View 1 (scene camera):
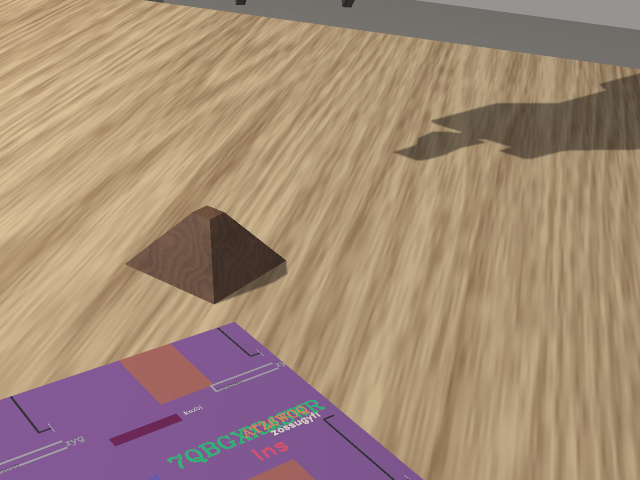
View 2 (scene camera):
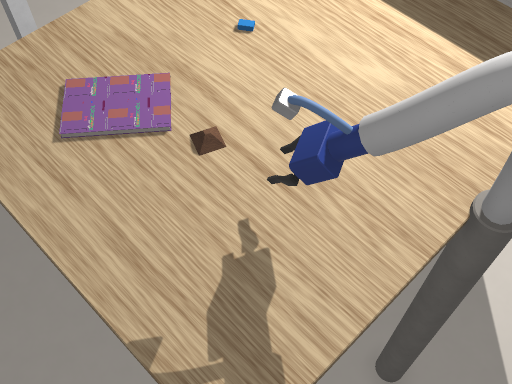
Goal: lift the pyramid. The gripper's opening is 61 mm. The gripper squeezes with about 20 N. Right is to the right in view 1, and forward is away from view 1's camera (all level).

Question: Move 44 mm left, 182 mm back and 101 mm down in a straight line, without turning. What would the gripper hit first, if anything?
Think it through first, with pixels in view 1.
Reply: Path of the gripper's tip: (296, 0) to (185, 290)
Height above the table: 89 mm to -12 mm
After 179 mm, a finger hits the table at (134, 240).
Answer: The table
